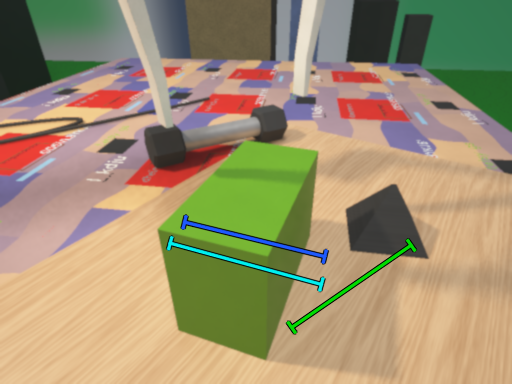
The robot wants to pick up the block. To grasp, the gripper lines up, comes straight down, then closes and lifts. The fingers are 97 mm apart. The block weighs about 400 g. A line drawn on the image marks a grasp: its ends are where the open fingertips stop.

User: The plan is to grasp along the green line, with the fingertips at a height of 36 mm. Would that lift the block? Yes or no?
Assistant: No
